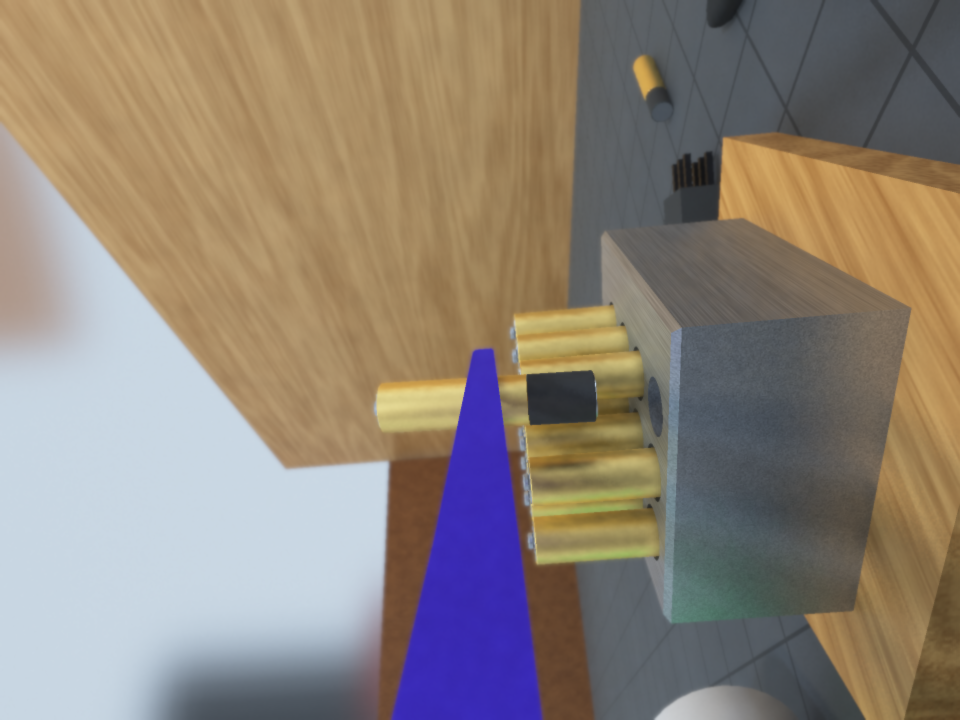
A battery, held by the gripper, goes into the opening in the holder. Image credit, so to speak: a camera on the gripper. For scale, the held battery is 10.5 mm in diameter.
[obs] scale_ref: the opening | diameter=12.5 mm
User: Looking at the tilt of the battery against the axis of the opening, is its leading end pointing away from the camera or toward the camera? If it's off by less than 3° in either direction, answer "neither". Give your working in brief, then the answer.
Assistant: If it were straight, the battery would be seen about 83° from end-on
It's seen about 85° from end-on
Its rear end leans 85 - 83 = 2° away from the camera, so its leading end points toward the camera
=> neither

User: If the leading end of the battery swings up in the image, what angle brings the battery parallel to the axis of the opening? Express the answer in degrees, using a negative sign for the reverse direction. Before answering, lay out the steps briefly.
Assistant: Leading end at (594, 395)
30 mm back along its center line: (448, 404)
If it were straight, that would be at (447, 407)
The difference has a component of 3.6 px up in the image
At about 4.87 px/mm, that's 3.6 / 4.87 = 0.7 mm
Its rear end leans asin(0.7 / 30) = 1° that way, so its leading end points down in the image
=> 1

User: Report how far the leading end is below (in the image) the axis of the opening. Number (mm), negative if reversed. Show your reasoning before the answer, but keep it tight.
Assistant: Leading end at (594, 395), opening at (655, 406)
Gap along the axis ≈ 12.2 mm
Pushed straight in, it lands at (655, 390)
Its miss has a component of 15.8 px up in the image
Scale that way ≈ 4.94 px/mm
Offset = 15.8 / 4.94 = 3.2 mm
=> -3.2
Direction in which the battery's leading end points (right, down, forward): [0.99, -0.06, -0.09]
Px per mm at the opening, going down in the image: 4.9
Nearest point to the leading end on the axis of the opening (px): (595, 411)
